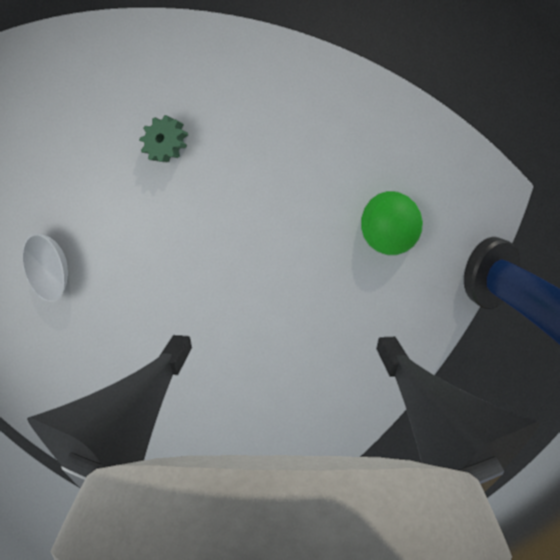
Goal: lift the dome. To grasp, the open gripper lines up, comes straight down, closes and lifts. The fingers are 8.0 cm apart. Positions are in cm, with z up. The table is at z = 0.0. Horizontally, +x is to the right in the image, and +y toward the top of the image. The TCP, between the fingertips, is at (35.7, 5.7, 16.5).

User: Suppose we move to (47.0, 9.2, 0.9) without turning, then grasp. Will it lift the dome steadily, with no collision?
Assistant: Yes

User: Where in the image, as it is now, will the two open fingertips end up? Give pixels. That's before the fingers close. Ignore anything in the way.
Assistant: (360, 217) and (432, 222)
